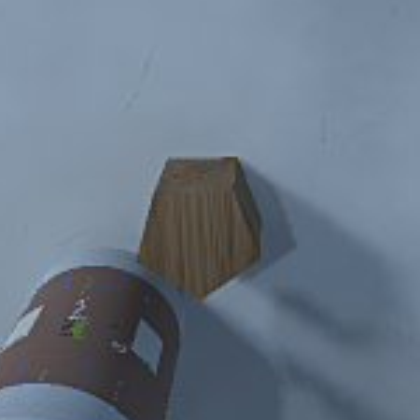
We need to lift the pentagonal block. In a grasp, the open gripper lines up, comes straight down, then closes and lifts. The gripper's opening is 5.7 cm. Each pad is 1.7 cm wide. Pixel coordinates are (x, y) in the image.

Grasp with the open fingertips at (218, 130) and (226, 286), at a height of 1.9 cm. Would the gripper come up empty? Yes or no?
No
